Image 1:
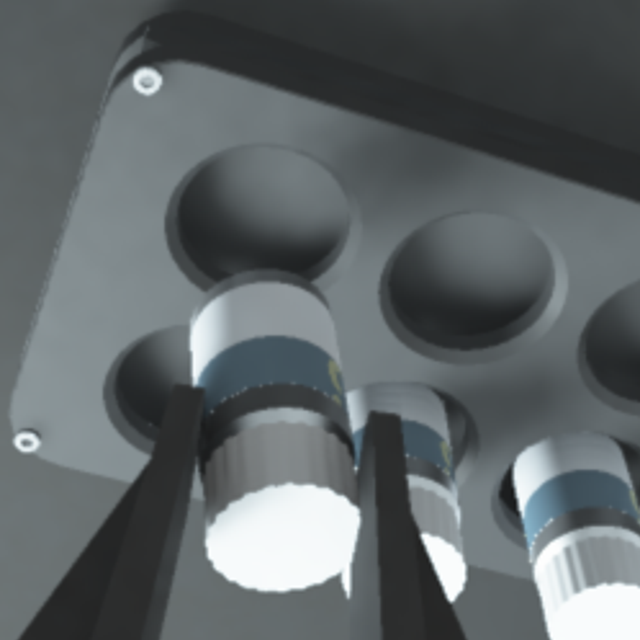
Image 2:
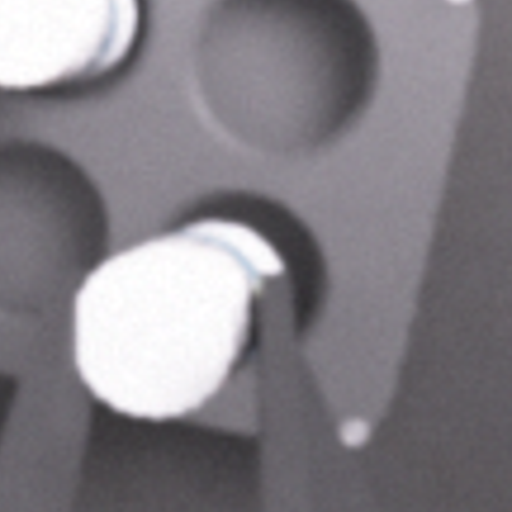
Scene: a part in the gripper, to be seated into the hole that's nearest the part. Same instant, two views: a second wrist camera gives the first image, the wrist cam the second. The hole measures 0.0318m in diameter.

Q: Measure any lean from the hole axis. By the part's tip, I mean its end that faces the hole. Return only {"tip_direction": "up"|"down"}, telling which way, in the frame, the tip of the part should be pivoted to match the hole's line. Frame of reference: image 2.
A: {"tip_direction": "up"}
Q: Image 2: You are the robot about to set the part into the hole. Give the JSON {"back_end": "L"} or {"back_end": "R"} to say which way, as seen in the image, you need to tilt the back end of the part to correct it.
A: {"back_end": "R"}
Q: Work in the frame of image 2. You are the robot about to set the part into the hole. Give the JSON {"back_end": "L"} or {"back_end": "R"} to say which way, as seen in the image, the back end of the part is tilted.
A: {"back_end": "L"}
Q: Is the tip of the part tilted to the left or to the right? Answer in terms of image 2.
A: The tip is tilted to the right.
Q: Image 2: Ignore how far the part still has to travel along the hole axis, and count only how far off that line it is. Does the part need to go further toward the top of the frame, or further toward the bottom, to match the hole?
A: Further toward the bottom
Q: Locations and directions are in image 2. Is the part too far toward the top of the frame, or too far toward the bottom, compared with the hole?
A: Too far toward the top
